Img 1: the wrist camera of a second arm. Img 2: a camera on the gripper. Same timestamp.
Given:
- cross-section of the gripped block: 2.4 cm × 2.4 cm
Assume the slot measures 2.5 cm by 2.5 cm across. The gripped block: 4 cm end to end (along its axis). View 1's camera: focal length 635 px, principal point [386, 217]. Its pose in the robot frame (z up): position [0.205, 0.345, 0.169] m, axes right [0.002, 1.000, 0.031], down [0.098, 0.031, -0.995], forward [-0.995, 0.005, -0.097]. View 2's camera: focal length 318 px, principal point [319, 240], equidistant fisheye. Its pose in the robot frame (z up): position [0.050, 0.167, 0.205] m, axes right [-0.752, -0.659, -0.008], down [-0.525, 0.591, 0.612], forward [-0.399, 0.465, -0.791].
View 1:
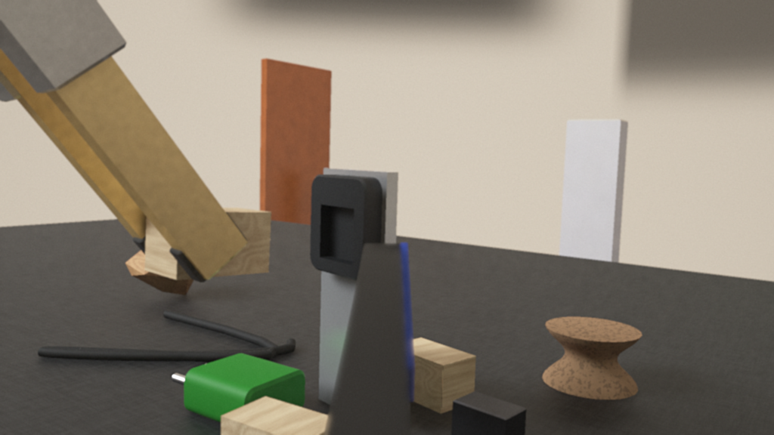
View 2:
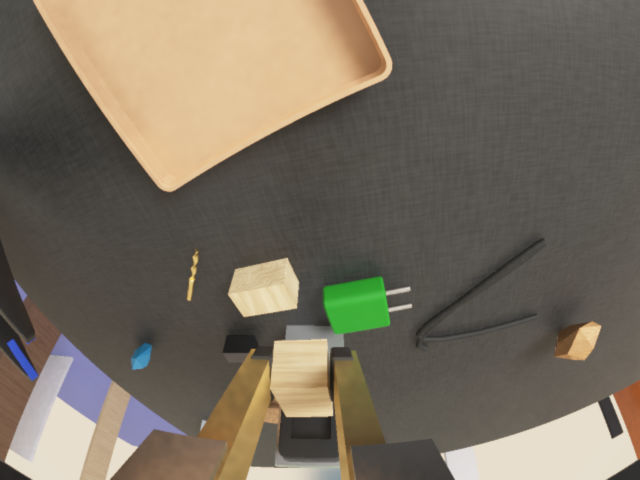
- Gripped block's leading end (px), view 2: [309, 396]
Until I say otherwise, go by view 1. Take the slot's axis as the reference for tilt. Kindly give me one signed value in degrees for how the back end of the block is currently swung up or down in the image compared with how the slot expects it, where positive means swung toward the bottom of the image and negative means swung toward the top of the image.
-2°
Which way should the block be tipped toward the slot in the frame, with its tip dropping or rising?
rising
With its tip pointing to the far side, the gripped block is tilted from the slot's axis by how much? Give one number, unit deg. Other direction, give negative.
+6
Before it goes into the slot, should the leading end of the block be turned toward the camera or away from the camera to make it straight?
toward
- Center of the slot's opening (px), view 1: [336, 233]
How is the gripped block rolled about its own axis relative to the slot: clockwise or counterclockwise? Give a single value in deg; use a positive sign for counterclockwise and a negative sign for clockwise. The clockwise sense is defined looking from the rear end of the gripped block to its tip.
0
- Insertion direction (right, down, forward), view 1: [0.75, -0.04, 0.66]
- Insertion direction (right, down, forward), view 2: [0.00, 0.79, 0.61]
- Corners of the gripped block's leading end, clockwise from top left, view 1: [237, 207], [271, 212], [268, 272], [234, 264]
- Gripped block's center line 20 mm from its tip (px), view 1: [208, 240]
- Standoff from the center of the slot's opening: 42.5 mm
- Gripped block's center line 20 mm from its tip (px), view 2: [305, 381]
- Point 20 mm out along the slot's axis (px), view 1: [298, 236]
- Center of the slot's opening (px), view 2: [311, 421]
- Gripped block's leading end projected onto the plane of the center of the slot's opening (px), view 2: [311, 421]
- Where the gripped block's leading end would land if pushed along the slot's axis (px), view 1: [336, 233]
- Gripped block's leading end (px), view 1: [252, 239]
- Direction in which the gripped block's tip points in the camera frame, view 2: [0.09, 0.76, 0.64]
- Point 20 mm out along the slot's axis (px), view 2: [310, 410]
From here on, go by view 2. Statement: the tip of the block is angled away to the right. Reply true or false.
true
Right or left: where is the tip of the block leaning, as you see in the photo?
right
